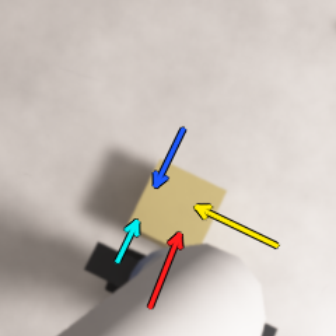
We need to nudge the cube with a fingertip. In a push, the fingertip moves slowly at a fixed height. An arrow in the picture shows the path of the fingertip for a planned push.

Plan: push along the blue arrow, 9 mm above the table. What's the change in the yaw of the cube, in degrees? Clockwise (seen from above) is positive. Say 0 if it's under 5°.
-13
